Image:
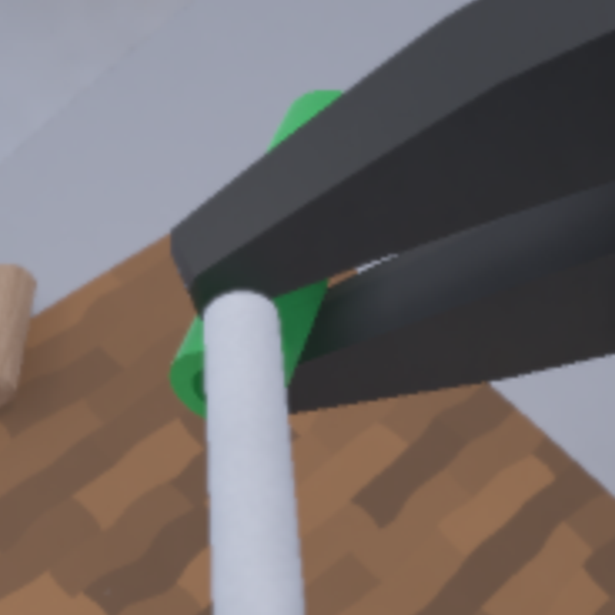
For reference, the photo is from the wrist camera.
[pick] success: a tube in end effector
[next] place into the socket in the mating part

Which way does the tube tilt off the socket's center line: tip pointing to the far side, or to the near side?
far side

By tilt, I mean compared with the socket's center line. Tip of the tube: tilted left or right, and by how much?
Left by 20°

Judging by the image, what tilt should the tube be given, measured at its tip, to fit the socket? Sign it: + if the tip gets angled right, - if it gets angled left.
20°

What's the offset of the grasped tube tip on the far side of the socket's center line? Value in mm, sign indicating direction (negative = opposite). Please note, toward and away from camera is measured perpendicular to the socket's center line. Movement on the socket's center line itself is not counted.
-17

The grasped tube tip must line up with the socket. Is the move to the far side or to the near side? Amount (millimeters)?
far side, 17 mm

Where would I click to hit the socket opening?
(222, 391)

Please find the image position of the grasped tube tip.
(240, 319)

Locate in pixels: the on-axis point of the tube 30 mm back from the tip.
(256, 576)

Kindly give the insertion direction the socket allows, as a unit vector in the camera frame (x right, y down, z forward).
[0.35, -0.81, 0.47]

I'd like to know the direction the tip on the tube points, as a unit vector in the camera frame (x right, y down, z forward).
[-0.01, -0.83, 0.55]

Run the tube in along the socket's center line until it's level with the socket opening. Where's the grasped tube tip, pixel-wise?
(251, 296)
